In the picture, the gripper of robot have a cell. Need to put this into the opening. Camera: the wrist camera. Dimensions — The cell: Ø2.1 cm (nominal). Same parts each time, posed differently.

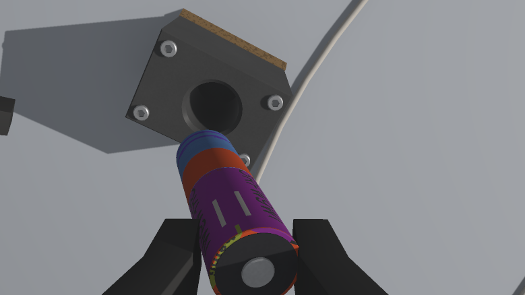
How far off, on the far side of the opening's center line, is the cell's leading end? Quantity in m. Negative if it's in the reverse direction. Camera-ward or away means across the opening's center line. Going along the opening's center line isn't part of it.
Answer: 0.0084
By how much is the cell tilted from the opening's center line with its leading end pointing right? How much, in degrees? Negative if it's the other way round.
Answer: -14
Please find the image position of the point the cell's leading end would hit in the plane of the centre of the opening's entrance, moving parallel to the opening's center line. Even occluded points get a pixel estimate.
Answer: (211,129)
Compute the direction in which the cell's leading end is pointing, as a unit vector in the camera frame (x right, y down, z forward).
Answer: [-0.25, -0.38, 0.89]

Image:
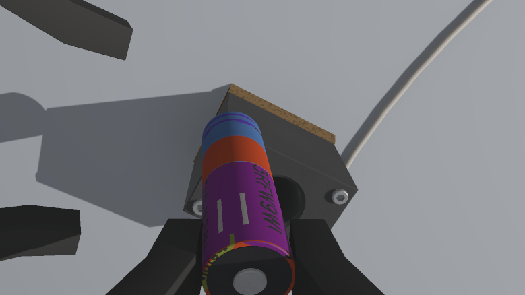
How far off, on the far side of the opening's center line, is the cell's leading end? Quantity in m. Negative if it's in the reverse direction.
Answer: -0.0315
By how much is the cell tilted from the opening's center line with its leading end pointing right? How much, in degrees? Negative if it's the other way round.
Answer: -4
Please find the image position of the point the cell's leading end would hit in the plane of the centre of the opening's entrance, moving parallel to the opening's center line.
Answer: (232,131)
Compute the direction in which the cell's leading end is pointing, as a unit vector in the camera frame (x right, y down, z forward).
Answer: [-0.09, -0.50, 0.86]

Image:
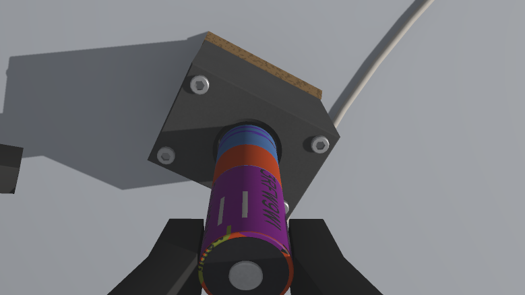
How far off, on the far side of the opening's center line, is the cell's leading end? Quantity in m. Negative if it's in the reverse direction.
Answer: 0.0000
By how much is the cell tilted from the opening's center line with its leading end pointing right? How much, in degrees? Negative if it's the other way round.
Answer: 0
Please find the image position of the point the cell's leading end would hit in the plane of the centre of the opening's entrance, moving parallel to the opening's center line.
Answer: (247,151)
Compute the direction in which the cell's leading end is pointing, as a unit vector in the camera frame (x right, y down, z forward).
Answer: [0.00, -0.42, 0.91]
